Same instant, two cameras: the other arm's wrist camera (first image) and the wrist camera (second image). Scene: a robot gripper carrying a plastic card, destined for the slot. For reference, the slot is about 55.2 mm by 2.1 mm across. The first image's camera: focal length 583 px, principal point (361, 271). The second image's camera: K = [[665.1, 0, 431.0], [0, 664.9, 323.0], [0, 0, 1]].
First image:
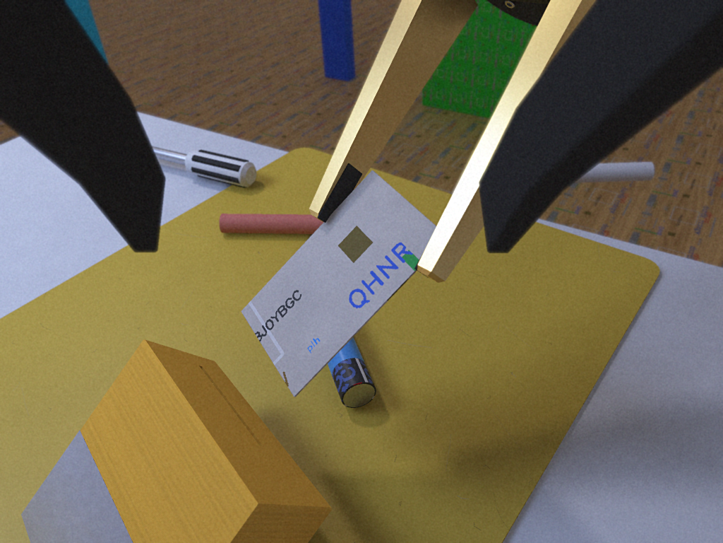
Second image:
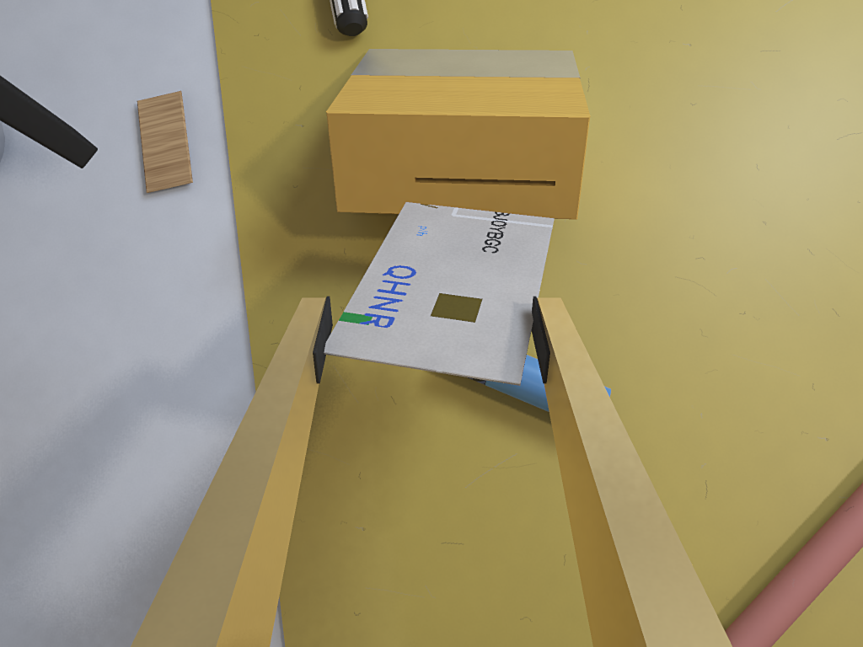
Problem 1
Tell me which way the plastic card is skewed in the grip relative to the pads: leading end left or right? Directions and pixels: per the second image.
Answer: right
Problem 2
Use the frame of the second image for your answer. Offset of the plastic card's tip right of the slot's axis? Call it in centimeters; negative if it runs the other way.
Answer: -0.12
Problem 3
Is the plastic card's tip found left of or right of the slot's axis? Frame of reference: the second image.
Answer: left
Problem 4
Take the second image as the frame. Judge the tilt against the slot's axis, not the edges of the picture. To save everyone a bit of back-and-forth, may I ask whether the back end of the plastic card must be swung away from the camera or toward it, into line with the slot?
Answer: Toward
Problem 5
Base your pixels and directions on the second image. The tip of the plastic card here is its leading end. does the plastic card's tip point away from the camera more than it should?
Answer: no
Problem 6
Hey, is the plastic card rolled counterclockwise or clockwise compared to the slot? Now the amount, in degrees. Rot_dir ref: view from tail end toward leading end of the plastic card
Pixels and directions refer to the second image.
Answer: clockwise, 1 degree
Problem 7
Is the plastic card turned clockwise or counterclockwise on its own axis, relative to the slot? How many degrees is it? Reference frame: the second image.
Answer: clockwise, 1 degree
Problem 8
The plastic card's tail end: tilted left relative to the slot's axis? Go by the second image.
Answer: yes
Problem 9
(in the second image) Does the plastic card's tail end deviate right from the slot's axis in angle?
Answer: no
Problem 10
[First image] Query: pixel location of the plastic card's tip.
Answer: (266, 351)
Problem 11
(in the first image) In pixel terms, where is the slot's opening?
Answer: (228, 403)
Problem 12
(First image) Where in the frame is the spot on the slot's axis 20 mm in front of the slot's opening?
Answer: (255, 365)
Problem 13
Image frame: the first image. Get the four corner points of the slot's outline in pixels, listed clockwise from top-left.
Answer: (199, 365), (202, 366), (263, 445), (259, 445)
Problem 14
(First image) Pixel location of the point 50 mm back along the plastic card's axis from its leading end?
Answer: (347, 265)
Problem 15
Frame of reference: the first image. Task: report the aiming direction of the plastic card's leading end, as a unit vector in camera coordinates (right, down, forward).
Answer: [-0.69, 0.72, 0.10]
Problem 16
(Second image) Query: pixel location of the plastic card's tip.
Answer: (478, 210)
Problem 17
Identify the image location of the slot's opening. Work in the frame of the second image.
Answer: (484, 181)
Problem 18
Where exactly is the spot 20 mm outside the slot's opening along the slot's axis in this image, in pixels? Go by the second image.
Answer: (482, 204)
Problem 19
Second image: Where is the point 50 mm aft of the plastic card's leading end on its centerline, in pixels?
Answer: (447, 290)
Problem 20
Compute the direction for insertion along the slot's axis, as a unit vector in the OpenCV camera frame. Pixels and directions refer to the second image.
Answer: [0.10, -0.58, 0.81]
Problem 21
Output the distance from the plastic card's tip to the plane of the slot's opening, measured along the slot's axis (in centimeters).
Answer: 2.76 cm
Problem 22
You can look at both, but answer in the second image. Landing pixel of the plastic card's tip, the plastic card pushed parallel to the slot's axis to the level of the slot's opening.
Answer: (481, 179)
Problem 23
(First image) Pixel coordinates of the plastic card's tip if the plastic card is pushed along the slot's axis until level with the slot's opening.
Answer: (228, 404)
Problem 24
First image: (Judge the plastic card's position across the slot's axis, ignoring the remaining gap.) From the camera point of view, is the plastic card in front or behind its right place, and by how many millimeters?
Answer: In front, 1.4 mm
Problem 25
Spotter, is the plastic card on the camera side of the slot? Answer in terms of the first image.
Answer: Yes
